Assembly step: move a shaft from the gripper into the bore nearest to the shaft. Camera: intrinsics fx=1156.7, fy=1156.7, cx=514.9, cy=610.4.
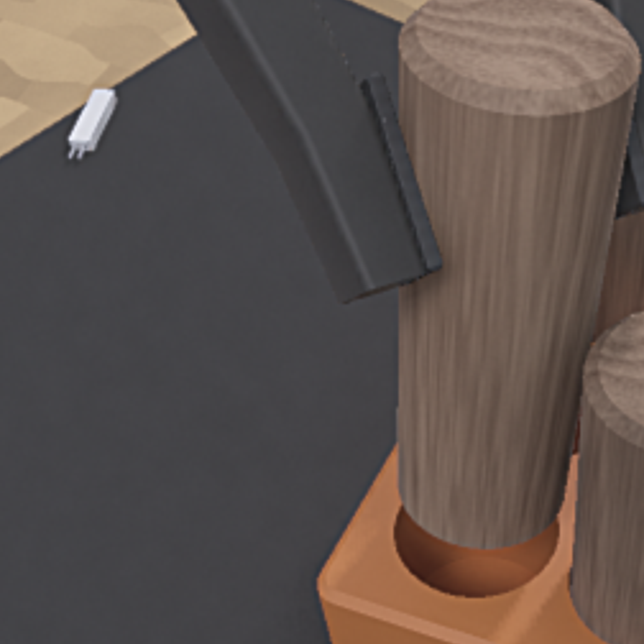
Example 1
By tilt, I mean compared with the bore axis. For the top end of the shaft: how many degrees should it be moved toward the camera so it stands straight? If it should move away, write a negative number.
+3°
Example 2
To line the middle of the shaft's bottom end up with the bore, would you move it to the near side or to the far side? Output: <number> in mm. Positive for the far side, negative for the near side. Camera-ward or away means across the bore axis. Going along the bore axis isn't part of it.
-1.7
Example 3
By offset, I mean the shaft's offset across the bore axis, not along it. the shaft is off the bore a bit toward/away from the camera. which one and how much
away, 1.7 mm
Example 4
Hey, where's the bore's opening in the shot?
(476, 529)
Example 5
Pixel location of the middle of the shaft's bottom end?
(481, 491)
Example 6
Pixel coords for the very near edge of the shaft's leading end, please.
(484, 547)
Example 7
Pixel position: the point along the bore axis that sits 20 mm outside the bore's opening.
(472, 458)
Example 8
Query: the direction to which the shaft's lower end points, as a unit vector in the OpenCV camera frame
[-0.08, 0.59, 0.80]
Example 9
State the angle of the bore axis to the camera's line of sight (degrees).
37
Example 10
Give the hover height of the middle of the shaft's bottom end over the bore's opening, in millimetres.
9.0
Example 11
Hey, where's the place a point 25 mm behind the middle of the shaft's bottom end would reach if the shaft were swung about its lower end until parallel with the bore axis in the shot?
(476, 393)
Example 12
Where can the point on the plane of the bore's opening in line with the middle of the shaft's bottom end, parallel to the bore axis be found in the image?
(482, 521)
